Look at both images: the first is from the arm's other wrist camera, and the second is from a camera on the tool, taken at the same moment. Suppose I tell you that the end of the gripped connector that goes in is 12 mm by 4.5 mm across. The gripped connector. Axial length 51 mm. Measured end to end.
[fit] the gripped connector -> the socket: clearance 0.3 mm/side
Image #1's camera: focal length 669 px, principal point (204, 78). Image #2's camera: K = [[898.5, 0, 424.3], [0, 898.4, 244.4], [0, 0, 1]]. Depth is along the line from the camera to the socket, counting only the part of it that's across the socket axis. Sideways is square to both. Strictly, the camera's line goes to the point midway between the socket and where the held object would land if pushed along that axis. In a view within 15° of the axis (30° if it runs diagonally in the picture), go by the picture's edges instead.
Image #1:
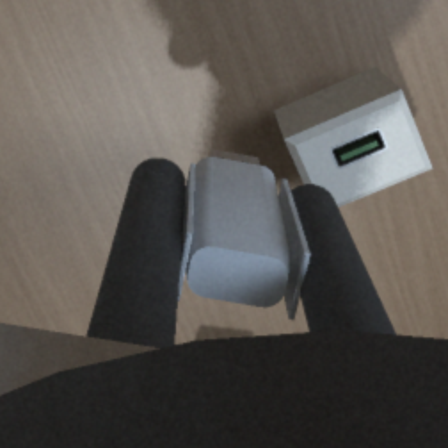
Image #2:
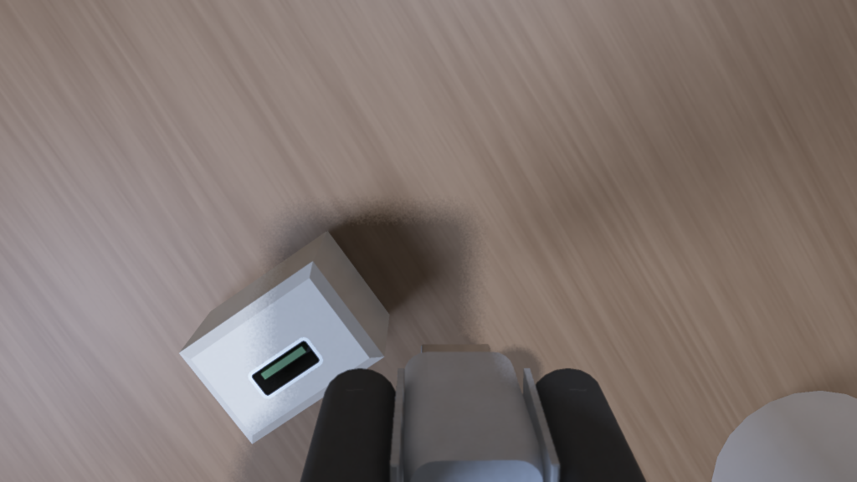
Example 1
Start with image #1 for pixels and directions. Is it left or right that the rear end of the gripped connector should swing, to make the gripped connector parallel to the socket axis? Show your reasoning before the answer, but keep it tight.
Tip at (231, 161)
50 mm back along its center line: (237, 275)
If it were straight, that would be at (244, 270)
The difference has a component of 8.0 px left
At about 6.06 px/mm, that's 8.0 / 6.06 = 1.3 mm
Its rear end leans asin(1.3 / 50) = 1° that way, so its tip points right
Answer: right
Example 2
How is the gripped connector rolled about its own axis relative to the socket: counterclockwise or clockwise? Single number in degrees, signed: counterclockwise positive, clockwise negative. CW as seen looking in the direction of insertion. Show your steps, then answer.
Across its tip, its midline runs from (207, 157) to (256, 166)
Matched to the socket, that would run from (208, 171) to (255, 151)
So it's rolled about 35° clockwise
Answer: -35
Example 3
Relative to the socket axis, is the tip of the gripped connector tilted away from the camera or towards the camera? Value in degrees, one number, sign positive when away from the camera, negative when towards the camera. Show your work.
If it were straight, the gripped connector would be seen about 21° from end-on
It's seen about 22° from end-on
Its rear end leans 22 - 21 = 1° away from the camera, so its tip points towards the camera
Answer: -1
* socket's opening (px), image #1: (358, 148)
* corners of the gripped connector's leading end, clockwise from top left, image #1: (208, 148), (258, 157), (255, 174), (205, 165)
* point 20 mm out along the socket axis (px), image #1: (379, 179)
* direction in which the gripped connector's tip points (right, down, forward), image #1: [0.02, -0.25, 0.97]
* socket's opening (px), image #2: (285, 368)
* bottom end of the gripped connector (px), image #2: (455, 356)
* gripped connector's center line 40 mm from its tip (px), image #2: (470, 457)
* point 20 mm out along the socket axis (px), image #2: (267, 412)
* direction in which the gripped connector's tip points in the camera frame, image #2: [-0.02, -0.21, 0.98]
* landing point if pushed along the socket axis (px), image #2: (453, 339)
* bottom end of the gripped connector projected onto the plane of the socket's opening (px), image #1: (230, 148)
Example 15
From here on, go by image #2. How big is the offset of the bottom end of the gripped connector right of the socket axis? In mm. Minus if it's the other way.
29.9
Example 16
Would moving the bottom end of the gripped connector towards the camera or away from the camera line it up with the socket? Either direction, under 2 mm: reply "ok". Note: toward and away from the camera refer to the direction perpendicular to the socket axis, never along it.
away
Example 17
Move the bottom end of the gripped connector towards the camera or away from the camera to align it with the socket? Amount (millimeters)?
away, 11.1 mm
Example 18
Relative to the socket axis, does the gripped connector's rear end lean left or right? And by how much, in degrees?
right, 1 degree
